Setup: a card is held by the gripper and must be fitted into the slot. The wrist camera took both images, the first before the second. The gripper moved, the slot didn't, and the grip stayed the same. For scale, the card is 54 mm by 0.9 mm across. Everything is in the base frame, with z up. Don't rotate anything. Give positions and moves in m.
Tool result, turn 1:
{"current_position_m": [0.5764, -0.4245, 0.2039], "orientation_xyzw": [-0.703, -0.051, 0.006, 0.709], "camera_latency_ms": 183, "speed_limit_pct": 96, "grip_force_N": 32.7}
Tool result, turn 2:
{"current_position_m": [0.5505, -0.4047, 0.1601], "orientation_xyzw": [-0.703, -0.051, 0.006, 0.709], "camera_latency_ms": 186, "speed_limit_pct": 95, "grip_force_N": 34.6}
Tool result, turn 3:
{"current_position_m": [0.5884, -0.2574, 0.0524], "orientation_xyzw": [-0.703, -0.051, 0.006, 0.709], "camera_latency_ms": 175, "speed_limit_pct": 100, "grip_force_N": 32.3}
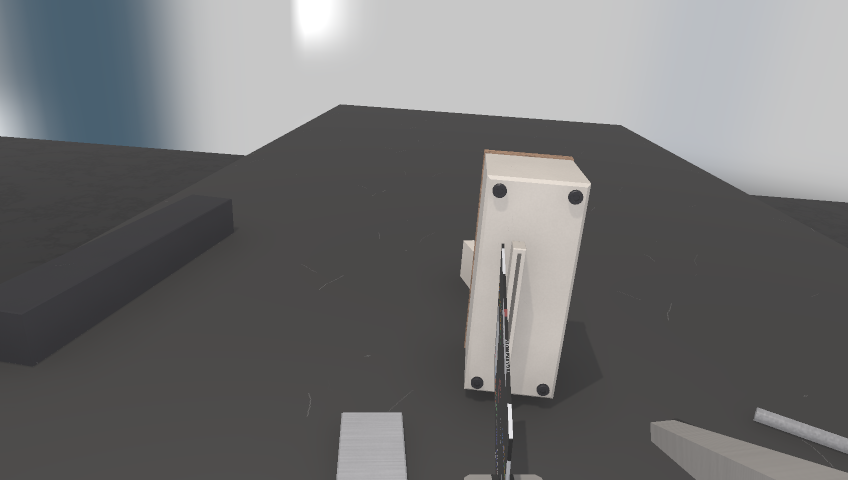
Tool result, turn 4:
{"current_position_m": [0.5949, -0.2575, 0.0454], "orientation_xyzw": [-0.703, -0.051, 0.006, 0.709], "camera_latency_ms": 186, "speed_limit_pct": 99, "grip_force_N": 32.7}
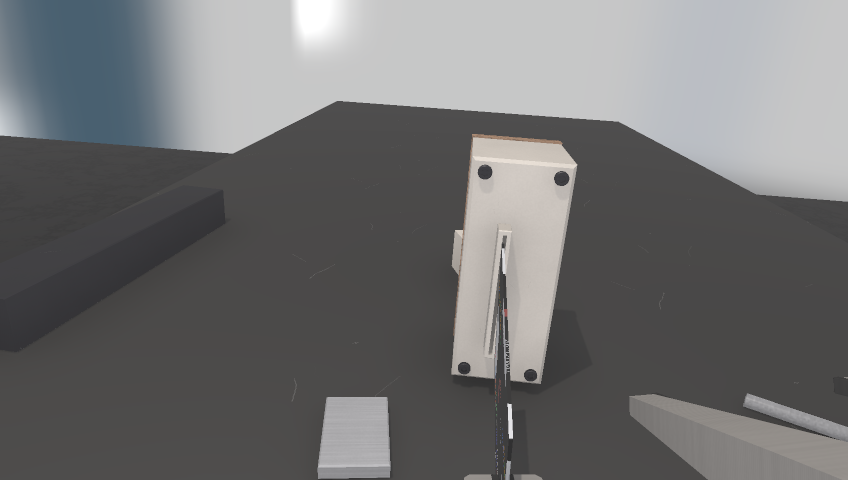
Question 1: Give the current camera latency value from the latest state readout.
186 ms
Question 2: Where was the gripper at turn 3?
[0.5884, -0.2574, 0.0524]
